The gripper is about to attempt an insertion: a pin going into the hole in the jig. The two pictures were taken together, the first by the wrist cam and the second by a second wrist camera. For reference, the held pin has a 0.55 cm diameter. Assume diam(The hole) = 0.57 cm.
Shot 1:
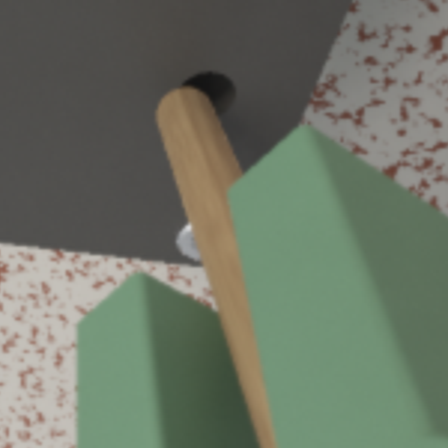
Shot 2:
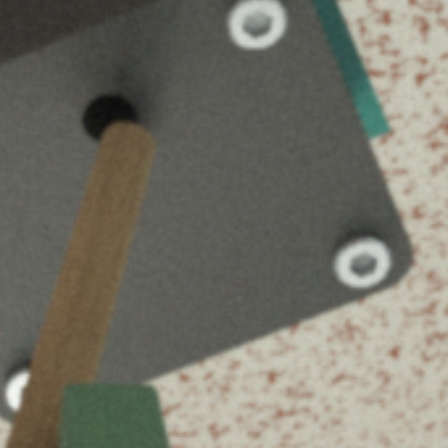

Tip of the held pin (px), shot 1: (184, 113)
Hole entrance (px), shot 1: (206, 95)
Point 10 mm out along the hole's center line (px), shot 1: (218, 161)
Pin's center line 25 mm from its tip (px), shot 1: (224, 219)
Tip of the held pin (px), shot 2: (129, 141)
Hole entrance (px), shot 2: (109, 119)
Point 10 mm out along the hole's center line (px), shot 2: (115, 177)
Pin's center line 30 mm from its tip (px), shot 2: (57, 392)
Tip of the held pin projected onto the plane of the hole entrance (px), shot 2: (128, 131)
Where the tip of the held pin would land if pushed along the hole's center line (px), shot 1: (182, 102)
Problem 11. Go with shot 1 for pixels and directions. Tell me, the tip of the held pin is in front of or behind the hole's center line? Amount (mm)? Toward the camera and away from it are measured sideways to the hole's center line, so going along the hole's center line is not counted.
0 mm
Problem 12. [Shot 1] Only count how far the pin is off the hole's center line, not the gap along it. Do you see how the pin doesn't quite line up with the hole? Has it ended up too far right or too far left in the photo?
It's ended up too far left.
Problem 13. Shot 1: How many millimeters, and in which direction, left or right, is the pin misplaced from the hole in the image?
2 mm, left
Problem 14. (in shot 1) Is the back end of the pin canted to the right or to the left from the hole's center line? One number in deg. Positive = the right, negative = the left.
4
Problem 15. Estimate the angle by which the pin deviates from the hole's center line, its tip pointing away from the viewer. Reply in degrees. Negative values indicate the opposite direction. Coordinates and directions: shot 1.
18
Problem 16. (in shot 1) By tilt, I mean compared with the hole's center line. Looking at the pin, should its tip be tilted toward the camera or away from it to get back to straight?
toward
